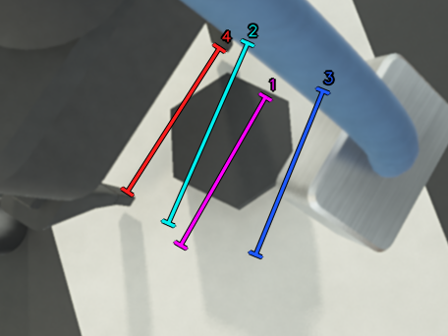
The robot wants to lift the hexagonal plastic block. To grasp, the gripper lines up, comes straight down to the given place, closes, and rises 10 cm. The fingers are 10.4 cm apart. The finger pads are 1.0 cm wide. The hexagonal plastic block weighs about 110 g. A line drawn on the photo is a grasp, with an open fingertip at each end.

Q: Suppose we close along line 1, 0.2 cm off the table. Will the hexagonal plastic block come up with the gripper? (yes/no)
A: yes
